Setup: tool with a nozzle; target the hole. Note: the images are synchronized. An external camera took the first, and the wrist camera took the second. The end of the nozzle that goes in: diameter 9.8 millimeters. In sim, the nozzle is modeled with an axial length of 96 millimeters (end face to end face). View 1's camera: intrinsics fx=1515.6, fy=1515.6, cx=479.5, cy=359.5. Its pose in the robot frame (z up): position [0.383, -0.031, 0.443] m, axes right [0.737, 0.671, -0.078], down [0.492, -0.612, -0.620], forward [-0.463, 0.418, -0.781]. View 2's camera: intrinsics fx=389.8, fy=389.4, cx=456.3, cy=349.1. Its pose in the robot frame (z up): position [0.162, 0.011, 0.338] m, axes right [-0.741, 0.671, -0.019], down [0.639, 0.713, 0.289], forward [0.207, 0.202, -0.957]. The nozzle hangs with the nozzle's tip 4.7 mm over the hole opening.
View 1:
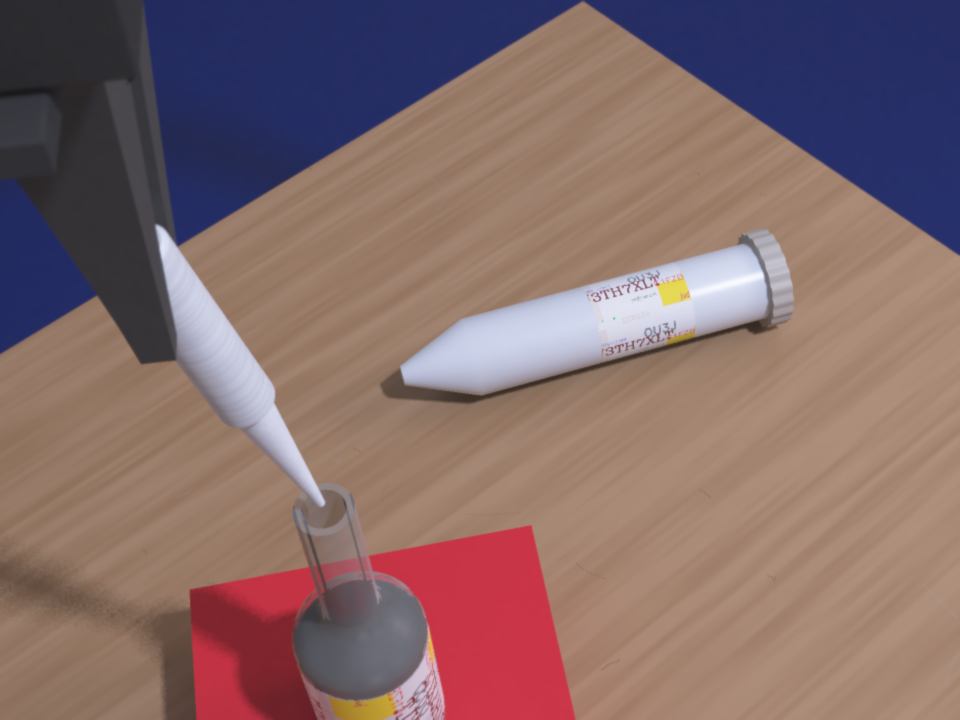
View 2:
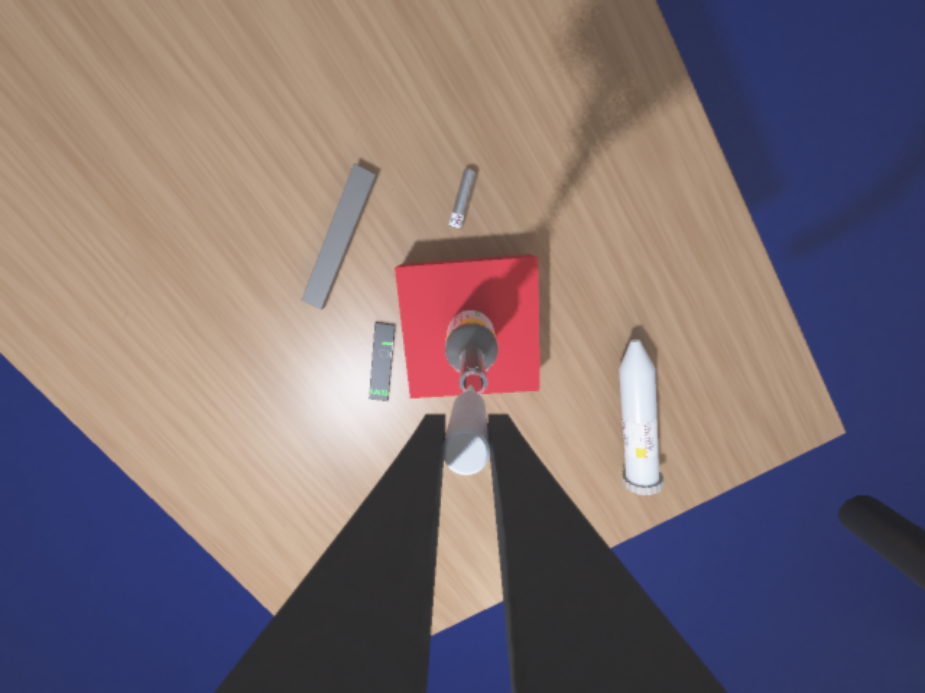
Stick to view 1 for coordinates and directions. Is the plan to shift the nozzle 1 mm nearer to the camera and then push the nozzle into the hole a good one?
Not yet. That move goes the wrong way. Tilt the nozzle's tail end 12° to the right, pivoting on its tip. Shift the nozzle 1 mm further from the camera. Then push it straight in.
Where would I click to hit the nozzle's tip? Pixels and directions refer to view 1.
[321, 503]
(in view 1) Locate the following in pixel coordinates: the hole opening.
[323, 509]
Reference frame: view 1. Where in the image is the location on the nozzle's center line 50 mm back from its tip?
[234, 385]
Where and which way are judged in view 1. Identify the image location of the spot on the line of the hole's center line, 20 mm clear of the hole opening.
[309, 460]
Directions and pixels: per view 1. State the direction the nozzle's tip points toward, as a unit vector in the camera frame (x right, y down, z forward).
[0.27, 0.56, 0.78]
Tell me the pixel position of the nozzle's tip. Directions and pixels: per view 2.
[470, 386]
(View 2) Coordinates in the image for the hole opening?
[473, 383]
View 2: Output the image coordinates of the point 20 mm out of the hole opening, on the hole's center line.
[474, 398]
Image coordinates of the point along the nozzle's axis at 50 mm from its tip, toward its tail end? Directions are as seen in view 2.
[469, 410]
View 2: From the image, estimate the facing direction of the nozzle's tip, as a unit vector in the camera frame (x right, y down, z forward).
[0.05, -0.09, 0.99]
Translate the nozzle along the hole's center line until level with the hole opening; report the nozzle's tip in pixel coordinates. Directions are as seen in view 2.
[470, 383]
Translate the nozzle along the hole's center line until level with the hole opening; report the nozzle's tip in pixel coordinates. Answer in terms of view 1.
[324, 514]
